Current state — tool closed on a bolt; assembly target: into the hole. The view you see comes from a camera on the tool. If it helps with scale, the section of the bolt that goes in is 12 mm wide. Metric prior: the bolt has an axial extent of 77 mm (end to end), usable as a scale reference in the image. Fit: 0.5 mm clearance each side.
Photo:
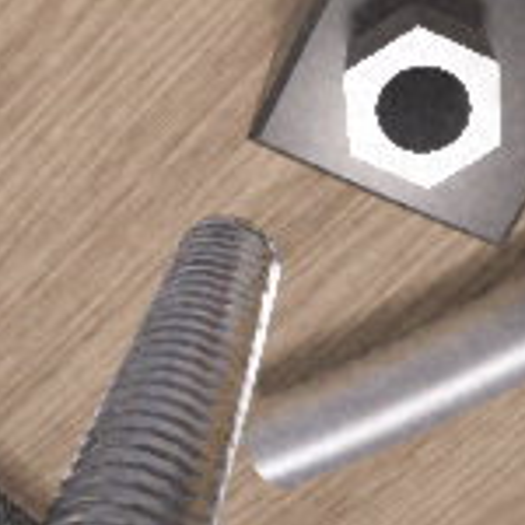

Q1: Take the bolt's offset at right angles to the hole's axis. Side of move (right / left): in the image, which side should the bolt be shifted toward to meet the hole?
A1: Right

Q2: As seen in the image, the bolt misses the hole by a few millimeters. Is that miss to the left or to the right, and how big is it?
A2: To the left, 21.9 mm

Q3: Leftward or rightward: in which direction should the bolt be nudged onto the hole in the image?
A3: Rightward

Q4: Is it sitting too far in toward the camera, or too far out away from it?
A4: Too far out away from it

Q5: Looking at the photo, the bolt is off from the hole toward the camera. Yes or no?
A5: No

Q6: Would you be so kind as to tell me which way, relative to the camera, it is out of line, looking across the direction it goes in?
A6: Away from the camera

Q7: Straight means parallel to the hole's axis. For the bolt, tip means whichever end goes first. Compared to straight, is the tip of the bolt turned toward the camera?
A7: No

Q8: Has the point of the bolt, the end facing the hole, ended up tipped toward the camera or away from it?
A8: Away from it
